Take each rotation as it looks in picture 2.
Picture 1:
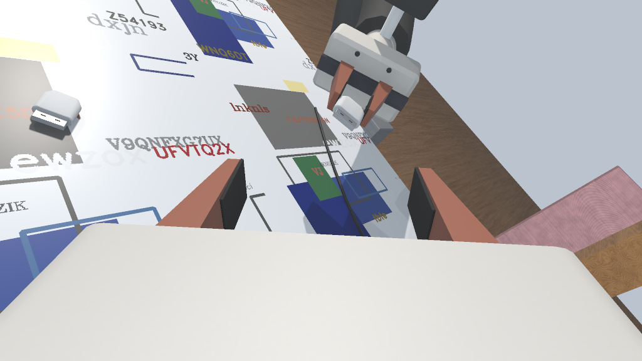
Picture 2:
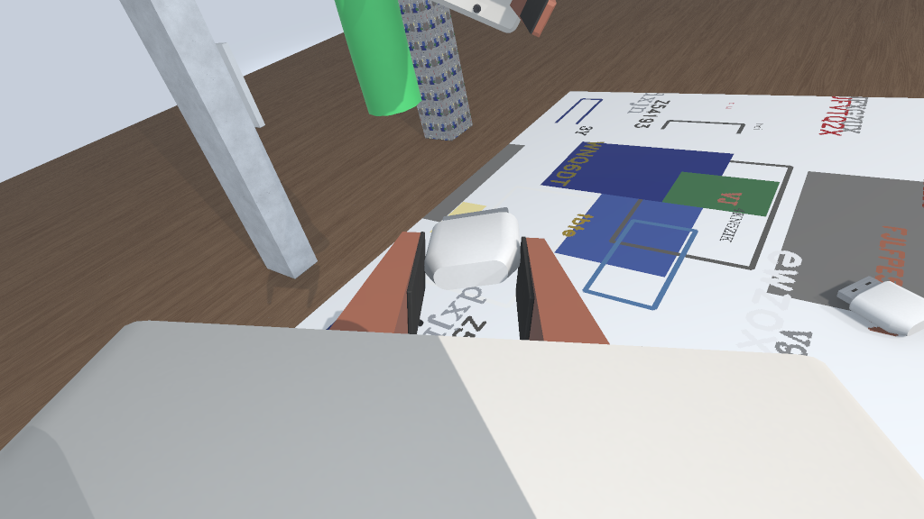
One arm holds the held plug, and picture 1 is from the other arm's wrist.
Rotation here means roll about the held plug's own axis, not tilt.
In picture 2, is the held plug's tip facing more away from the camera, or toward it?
away
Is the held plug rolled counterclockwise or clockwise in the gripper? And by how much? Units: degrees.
counterclockwise, 13°
